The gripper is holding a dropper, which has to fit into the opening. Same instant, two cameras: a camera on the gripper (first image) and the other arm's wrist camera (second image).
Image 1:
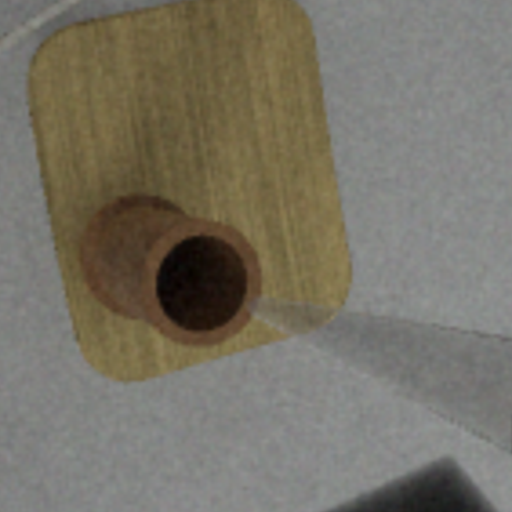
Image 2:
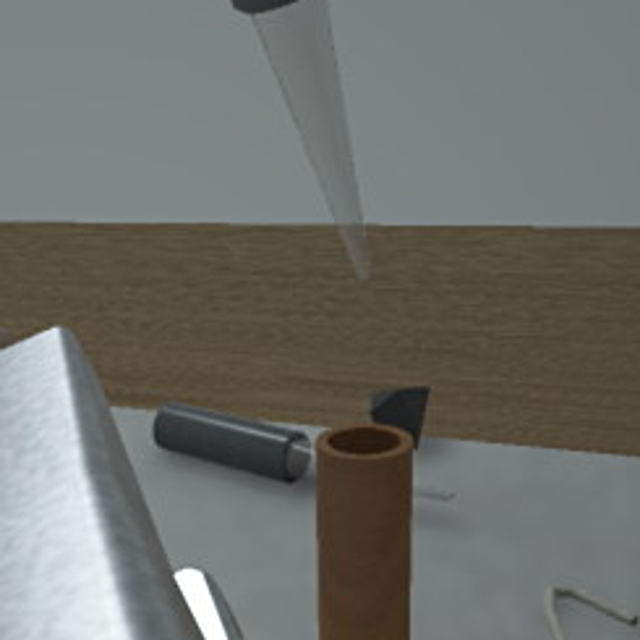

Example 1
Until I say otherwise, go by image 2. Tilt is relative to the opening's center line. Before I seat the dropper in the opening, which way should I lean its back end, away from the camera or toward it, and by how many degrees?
Away from the camera, by 14.5 degrees.
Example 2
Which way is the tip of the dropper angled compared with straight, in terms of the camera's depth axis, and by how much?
Away from the camera, 14.5°
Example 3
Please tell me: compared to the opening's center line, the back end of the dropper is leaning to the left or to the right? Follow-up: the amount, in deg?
left, 13.7°
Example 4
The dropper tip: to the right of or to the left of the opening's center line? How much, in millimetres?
right, 0.2 mm
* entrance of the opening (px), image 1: (202, 283)
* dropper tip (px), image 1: (257, 305)
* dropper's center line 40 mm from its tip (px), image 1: (488, 384)
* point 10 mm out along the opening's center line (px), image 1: (217, 290)
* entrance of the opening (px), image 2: (363, 440)
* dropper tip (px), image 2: (365, 276)
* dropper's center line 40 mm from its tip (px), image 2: (303, 59)
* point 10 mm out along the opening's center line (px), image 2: (363, 389)
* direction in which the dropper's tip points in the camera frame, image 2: [0.38, 0.77, 0.52]
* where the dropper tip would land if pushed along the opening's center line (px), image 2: (364, 441)
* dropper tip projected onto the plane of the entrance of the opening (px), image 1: (202, 282)
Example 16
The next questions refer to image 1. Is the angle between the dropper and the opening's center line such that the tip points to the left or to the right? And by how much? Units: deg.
left, 18.3°
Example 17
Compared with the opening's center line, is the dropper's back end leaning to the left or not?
no
